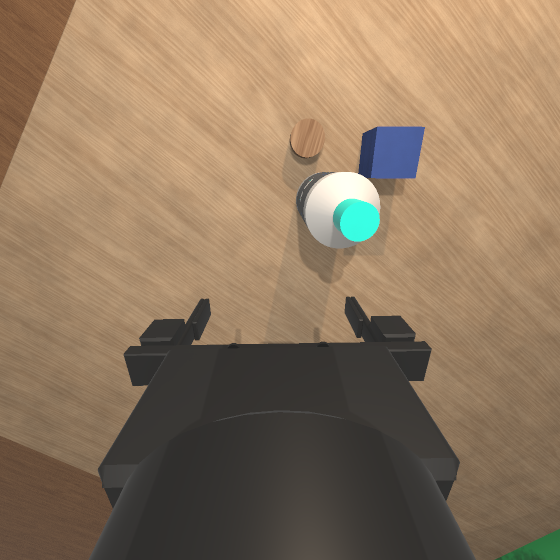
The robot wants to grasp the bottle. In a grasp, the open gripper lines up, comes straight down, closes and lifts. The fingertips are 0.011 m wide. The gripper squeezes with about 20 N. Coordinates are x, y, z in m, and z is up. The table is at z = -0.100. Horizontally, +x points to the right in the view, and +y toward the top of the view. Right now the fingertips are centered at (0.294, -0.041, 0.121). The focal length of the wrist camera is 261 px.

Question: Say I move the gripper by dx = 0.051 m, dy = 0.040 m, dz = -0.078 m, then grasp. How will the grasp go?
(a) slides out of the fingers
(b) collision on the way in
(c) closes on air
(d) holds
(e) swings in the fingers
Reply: d
